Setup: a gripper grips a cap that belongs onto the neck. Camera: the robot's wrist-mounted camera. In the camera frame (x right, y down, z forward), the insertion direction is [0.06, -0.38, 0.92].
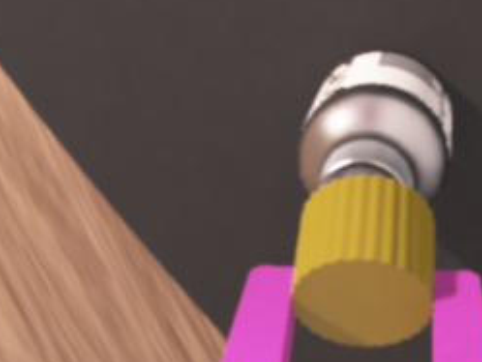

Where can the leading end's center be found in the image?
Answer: (368, 222)
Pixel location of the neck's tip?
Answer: (361, 203)
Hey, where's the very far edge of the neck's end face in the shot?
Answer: (352, 243)
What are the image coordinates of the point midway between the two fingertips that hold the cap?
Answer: (365, 278)
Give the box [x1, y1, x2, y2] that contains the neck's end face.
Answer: [315, 159, 409, 245]
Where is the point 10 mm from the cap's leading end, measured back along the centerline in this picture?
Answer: (364, 268)
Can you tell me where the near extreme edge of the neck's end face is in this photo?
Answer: (371, 161)
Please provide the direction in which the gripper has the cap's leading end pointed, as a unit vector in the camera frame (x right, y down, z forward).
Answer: [0.02, -0.67, 0.74]
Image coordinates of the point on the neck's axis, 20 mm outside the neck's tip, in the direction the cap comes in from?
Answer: (348, 257)
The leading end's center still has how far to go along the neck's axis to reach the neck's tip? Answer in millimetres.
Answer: 12.6 mm
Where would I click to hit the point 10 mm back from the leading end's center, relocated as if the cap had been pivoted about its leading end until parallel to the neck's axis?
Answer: (361, 251)
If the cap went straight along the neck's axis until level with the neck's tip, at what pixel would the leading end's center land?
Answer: (375, 190)
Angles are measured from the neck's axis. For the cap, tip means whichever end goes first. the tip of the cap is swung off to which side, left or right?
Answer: left
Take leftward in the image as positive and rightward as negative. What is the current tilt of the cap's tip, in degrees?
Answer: 6°
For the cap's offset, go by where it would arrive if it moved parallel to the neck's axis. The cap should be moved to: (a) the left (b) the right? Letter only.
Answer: a
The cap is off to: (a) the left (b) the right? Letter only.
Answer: b
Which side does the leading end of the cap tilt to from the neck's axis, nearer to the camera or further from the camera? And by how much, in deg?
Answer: nearer, 18°
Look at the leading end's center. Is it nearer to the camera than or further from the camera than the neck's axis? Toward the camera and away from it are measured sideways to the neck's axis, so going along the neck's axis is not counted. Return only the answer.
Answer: nearer
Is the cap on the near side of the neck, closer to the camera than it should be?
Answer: Yes
